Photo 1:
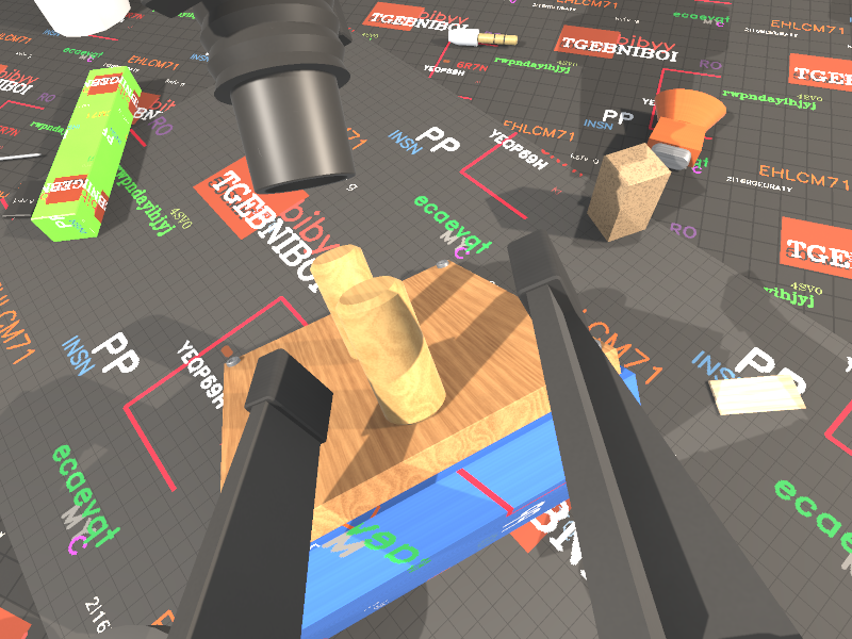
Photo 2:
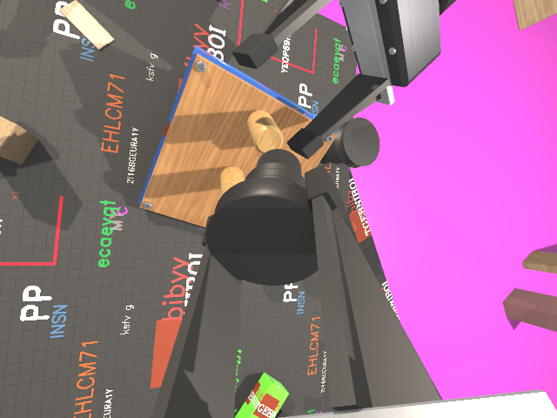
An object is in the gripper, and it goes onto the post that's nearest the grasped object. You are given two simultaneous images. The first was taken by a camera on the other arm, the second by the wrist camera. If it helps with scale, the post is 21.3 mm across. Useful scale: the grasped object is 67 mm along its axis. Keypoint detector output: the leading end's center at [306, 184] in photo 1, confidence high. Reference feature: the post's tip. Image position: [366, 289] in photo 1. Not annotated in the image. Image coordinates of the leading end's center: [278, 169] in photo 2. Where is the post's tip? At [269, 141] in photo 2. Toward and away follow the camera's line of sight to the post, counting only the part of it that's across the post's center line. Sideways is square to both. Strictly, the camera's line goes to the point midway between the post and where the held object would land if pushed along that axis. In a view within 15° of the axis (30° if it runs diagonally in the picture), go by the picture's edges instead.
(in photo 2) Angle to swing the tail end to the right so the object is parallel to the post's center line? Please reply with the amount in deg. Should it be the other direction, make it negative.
16

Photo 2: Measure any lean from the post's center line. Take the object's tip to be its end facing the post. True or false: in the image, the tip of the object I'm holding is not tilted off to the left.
True

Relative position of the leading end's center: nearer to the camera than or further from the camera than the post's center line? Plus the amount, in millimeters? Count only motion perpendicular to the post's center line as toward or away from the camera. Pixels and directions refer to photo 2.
5.7 mm further

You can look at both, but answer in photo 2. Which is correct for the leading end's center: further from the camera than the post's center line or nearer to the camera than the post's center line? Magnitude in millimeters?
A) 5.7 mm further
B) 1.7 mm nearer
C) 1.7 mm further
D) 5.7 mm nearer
A

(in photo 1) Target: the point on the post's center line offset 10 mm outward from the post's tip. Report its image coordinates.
[353, 259]

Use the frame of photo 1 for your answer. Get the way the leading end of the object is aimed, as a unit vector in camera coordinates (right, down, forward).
[0.19, 0.96, 0.21]

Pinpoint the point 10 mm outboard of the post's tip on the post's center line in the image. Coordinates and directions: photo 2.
[271, 146]

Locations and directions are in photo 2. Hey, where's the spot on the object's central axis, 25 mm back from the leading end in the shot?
[275, 192]

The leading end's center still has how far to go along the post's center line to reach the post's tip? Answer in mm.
32.9 mm

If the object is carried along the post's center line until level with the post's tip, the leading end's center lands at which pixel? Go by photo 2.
[269, 149]

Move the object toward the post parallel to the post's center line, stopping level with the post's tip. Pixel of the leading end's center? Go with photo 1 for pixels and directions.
[352, 290]

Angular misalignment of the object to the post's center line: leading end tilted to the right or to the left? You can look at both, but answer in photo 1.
Left

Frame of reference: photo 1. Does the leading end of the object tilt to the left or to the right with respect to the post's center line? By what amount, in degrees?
11 degrees left

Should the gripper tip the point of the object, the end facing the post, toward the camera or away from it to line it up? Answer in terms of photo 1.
Away from it

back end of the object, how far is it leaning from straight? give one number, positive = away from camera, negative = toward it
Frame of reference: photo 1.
+12°
